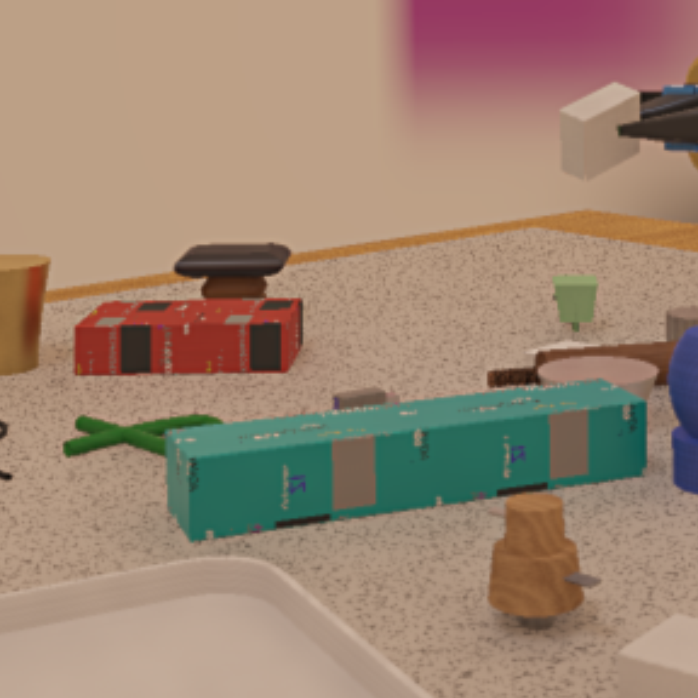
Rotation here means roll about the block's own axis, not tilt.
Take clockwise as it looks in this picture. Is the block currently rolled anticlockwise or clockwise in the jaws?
Clockwise
